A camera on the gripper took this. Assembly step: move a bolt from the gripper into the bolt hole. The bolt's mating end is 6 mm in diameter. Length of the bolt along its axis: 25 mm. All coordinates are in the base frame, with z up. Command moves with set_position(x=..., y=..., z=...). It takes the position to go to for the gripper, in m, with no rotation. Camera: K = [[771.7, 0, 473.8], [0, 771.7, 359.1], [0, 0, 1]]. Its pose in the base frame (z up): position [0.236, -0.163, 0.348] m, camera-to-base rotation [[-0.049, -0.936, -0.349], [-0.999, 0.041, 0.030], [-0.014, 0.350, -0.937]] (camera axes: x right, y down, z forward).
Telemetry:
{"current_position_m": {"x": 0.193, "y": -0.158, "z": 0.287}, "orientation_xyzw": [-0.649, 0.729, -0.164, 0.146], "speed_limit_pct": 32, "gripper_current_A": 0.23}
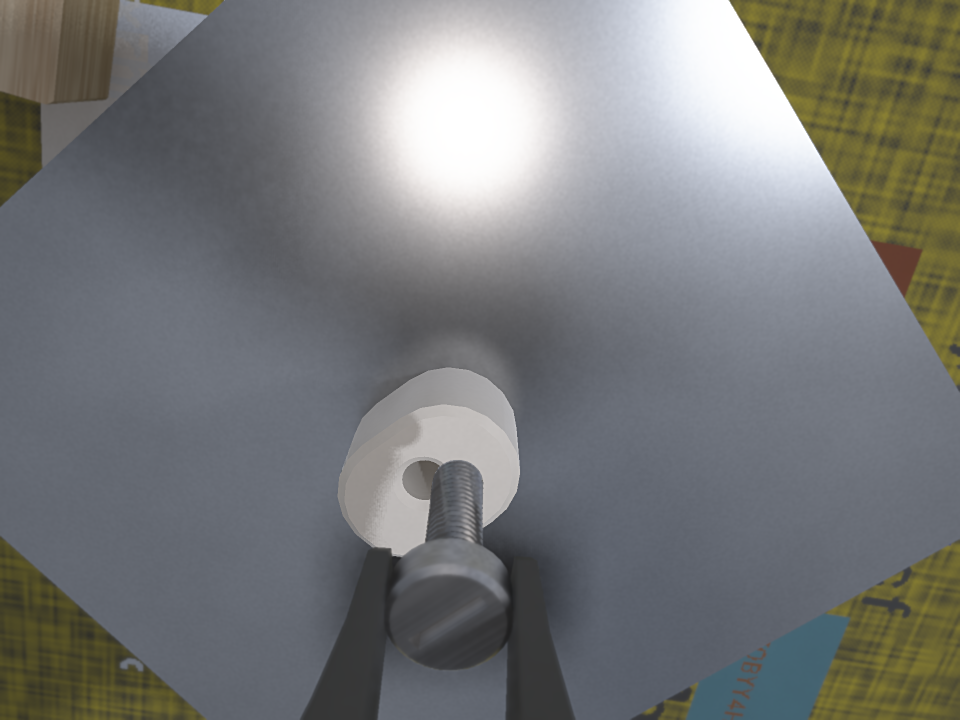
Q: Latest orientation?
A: [-0.649, 0.729, -0.164, 0.146]
